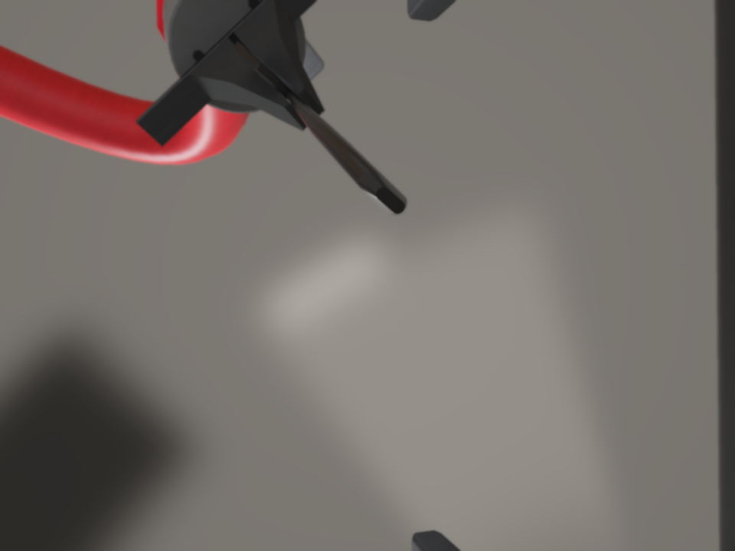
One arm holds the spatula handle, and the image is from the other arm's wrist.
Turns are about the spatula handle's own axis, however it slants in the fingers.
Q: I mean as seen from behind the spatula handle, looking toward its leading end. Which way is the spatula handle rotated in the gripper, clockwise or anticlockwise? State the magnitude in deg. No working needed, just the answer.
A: 7 degrees clockwise
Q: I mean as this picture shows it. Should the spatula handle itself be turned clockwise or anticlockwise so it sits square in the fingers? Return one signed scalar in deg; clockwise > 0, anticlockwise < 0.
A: +7
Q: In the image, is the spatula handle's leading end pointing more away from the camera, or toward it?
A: toward
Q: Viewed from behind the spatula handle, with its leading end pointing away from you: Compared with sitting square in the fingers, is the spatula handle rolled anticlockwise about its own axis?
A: no
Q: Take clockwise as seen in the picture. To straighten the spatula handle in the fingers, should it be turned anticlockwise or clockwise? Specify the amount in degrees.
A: 7 degrees clockwise
